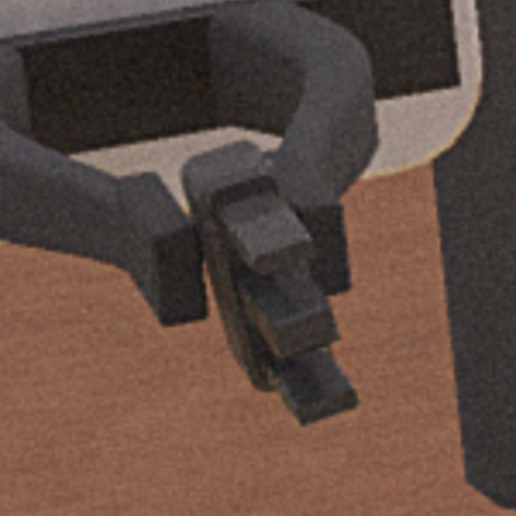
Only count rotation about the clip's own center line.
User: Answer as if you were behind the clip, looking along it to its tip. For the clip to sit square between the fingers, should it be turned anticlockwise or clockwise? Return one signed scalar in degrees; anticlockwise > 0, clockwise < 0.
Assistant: +8.8
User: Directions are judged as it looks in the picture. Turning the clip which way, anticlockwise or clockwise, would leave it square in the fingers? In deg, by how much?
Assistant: 8.8 degrees clockwise
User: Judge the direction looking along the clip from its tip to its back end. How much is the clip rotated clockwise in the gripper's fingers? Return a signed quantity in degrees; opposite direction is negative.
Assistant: -8.8
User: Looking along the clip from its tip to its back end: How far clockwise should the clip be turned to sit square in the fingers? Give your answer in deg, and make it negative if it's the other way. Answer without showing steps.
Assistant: +8.8
